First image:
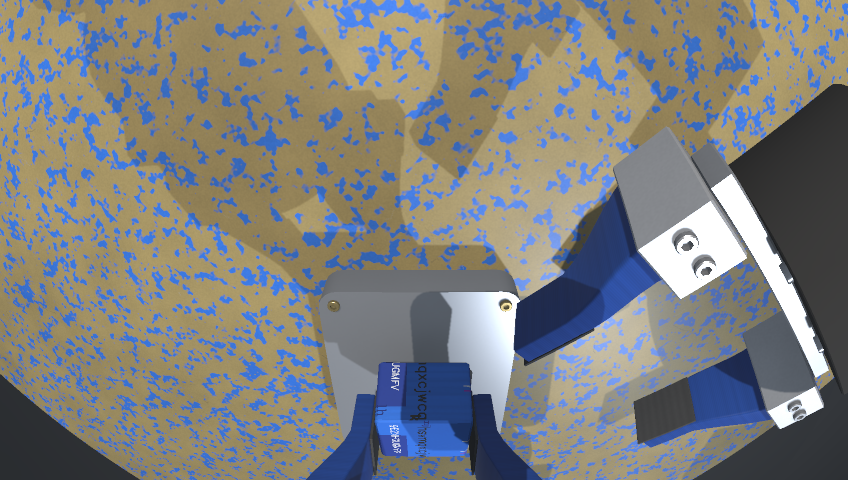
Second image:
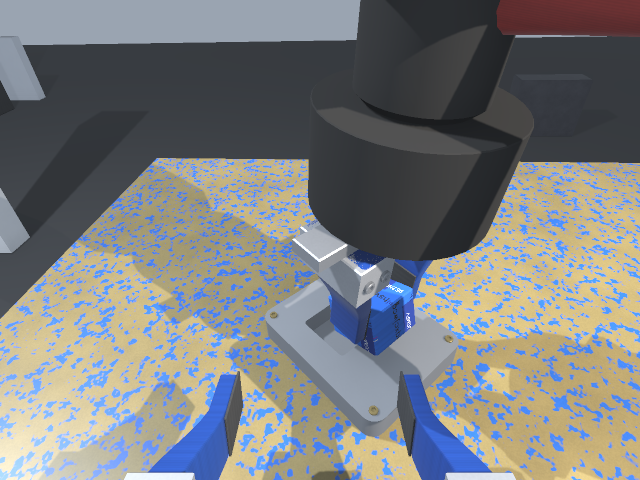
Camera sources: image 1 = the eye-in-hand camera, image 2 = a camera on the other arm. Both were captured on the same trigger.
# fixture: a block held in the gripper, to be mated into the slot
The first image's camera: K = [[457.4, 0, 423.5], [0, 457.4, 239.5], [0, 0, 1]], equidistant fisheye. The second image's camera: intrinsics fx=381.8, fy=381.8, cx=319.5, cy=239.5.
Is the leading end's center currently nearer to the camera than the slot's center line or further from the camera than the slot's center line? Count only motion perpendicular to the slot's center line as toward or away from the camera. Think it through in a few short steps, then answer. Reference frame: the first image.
The first image: leading end at (424,383), slot at (431,396)
The second image: leading end at (374,327), slot at (342,323)
Let g be the gap along the axis, d the offset away from the first image's camera, and s the offset to the right in the first image
s ≈ -2.7 mm
In the first image it looks -4.3 mm out along the axis: 0.75 g + 0.67 d + 0.01 s = -4.3
In the second image it looks 16.0 mm across the axis (right is positive): -0.71 d - 0.71 s = 16.0
Solving: g = 12.0 mm, d = -19.8 mm
=> nearer

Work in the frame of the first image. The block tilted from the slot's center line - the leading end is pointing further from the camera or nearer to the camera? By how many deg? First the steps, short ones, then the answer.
If it were straight, the block would be seen about 47° from end-on
It's seen about 60° from end-on
Its rear end leans 60 - 47 = 13° further from the camera, so its leading end points nearer to the camera
=> nearer, 13°

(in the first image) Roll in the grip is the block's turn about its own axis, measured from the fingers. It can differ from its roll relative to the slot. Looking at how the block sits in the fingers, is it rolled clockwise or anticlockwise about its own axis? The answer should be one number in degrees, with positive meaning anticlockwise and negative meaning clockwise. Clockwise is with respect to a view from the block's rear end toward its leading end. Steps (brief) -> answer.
Across its leading end, its midline runs from (383,383) to (464,383)
Square in the fingers, that would run from (383,383) to (464,383)
So it's rolled about 0°
=> 0

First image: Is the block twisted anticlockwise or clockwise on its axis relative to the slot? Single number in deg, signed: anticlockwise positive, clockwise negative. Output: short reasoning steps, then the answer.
Across its leading end, its midline runs from (383,383) to (464,383)
Matched to the slot, that would run from (383,383) to (464,383)
So it's rolled about 0°
=> 0

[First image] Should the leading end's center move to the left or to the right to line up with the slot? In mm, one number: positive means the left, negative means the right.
-2.7

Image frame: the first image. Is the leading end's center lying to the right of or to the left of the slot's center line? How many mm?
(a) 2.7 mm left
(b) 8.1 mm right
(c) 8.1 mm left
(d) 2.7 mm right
a

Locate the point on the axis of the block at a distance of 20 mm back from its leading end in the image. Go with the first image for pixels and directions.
(423,436)

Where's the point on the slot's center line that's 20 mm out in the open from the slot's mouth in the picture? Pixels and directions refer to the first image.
(432,436)

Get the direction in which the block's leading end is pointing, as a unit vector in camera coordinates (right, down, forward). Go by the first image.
[0.00, -0.67, 0.74]

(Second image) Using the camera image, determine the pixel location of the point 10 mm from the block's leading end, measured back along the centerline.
(372,311)

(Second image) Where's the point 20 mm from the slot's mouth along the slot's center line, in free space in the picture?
(343,297)

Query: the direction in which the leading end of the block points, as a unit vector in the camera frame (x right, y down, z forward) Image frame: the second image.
[0.18, 0.88, 0.44]

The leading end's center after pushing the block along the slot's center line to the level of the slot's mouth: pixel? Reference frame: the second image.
(373,342)

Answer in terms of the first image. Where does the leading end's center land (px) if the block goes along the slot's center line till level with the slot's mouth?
(424,360)
